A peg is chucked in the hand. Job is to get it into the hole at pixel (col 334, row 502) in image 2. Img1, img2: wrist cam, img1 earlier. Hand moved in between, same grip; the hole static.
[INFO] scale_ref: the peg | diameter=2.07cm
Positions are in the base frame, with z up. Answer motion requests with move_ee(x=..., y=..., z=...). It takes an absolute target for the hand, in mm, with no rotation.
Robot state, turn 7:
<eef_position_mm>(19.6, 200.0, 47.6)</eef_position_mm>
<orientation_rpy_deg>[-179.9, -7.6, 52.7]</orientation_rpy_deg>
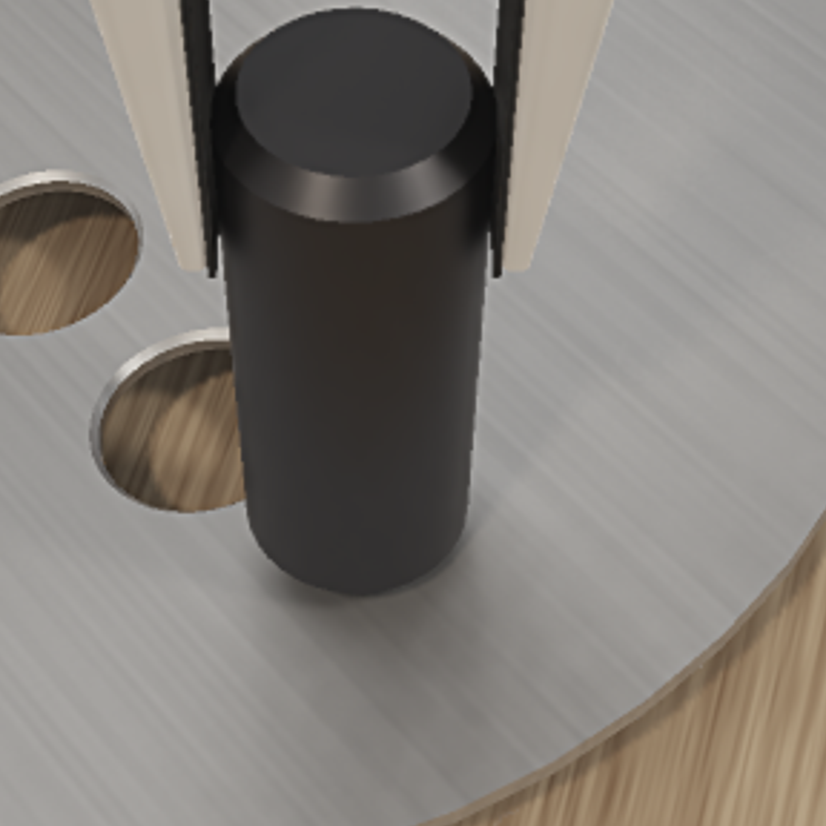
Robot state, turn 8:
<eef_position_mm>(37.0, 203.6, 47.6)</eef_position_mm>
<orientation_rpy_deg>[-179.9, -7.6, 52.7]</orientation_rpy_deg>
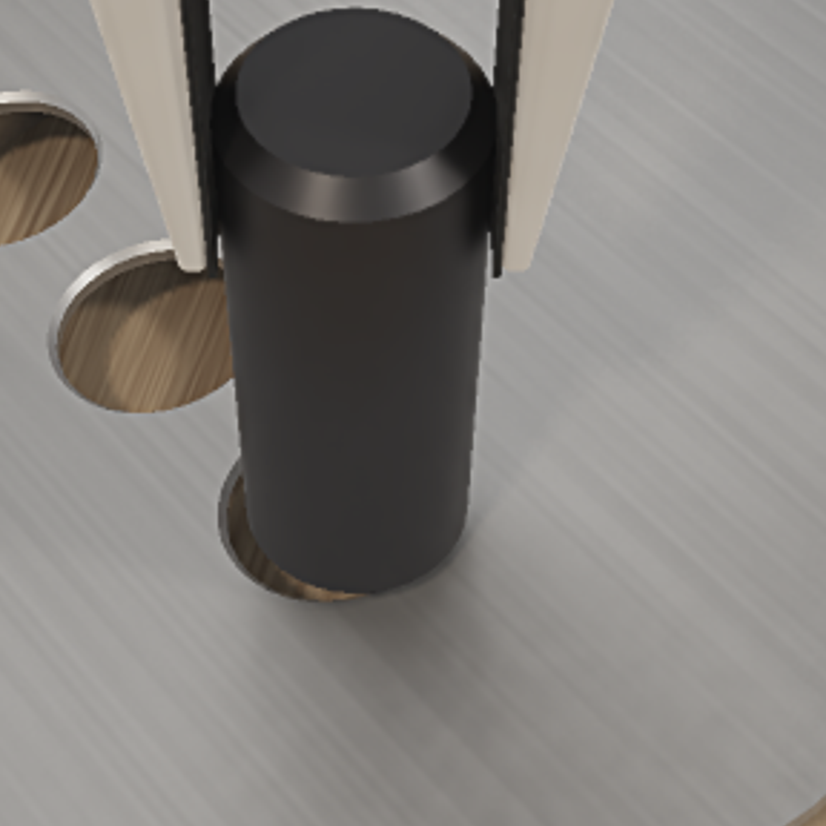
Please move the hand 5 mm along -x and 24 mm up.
move_ee(x=32.0, y=203.6, z=71.6)

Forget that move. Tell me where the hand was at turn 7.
(19.6, 200.0, 47.6)

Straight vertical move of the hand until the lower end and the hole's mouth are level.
move_ee(x=37.0, y=203.6, z=46.4)
